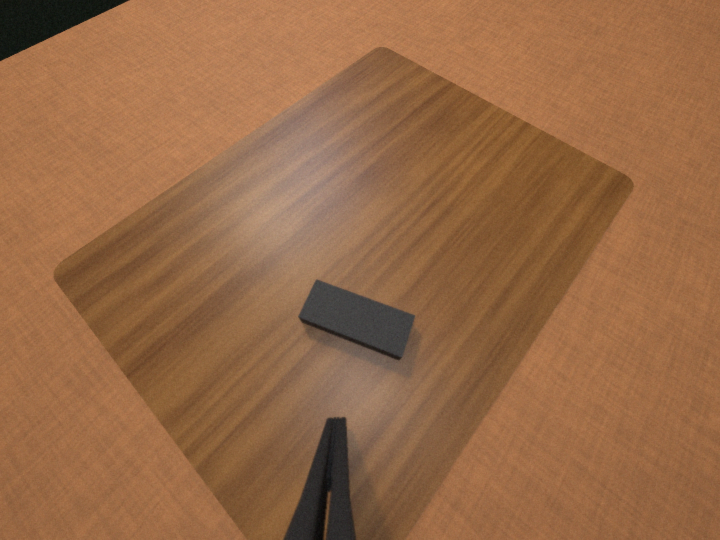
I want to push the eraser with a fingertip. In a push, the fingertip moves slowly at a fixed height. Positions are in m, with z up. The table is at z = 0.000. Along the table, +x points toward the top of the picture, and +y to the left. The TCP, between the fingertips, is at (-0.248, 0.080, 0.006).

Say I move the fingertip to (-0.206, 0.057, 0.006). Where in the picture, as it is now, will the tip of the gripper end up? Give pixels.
(384, 331)

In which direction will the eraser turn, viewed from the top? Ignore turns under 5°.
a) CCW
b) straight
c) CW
a
